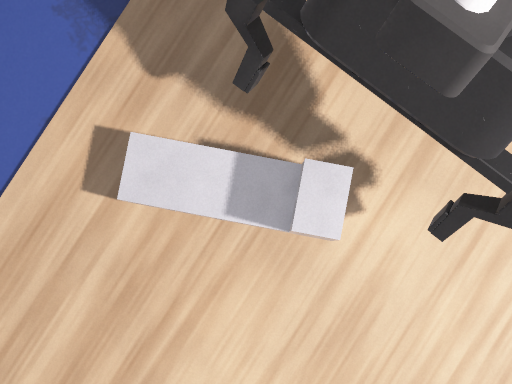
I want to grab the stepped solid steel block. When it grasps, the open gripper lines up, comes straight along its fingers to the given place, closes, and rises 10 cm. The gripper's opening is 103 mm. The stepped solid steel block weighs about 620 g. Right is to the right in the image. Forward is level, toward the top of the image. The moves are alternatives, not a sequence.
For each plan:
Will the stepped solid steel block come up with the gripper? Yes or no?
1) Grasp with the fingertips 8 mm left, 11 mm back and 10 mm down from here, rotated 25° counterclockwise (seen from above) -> Yes
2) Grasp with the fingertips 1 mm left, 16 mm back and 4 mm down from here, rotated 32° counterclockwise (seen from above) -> Yes
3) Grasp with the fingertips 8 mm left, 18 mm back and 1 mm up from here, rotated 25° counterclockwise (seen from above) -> Yes
